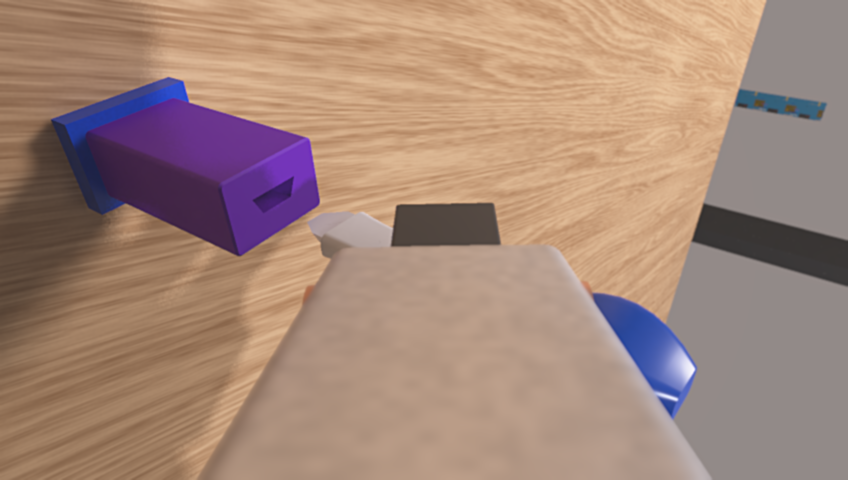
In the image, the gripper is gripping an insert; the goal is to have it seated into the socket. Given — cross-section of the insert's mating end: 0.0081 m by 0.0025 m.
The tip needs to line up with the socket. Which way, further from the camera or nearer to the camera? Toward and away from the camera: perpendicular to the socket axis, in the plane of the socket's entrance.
Nearer

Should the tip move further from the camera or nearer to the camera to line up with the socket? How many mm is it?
Nearer, 3.5 mm

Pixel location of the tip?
(314,220)

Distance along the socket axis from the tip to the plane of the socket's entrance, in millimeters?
7.1 mm

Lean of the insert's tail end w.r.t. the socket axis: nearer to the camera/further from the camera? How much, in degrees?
Nearer, 3°

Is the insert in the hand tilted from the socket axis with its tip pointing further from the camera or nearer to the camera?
Further

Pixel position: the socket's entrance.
(275,196)

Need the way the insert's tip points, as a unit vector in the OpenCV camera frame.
[-0.77, -0.34, 0.54]

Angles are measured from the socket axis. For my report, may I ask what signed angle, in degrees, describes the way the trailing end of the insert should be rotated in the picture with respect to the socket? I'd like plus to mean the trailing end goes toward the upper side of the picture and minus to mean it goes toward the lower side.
+3°

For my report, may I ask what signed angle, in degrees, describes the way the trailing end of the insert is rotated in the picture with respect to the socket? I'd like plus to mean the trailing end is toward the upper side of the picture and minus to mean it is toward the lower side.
-3°

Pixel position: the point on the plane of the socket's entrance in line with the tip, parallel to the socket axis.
(285,208)

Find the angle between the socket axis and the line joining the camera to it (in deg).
46°

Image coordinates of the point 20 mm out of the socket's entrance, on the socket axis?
(364,230)
